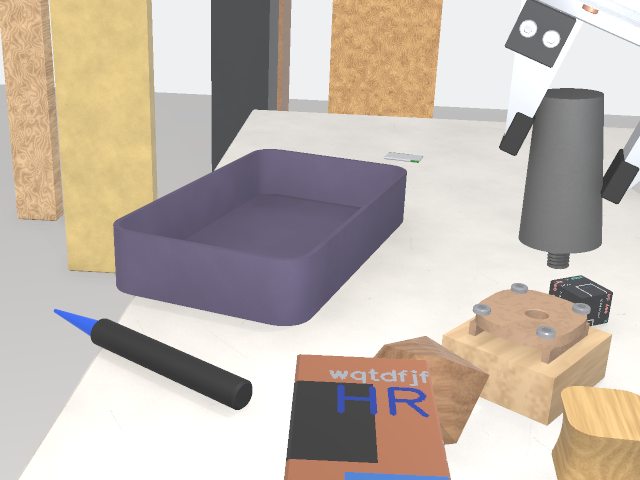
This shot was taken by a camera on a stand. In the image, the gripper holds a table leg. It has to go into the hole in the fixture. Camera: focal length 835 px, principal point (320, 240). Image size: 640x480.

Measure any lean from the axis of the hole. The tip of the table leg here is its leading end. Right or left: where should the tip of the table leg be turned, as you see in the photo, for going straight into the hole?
left
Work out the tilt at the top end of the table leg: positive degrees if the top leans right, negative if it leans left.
-3.9°
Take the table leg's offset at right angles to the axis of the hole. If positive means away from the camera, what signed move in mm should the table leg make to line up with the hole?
+11.7 mm
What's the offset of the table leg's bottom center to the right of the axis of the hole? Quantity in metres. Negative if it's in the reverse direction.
0.0049
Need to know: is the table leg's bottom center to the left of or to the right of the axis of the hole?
Right
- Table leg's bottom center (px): (557, 265)
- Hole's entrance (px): (536, 314)
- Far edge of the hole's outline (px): (537, 309)
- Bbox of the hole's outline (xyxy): [525, 309, 548, 319]
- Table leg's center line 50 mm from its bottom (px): (567, 129)
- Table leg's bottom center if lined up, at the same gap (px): (545, 252)
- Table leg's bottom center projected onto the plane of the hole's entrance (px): (548, 328)
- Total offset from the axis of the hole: 0.0127 m
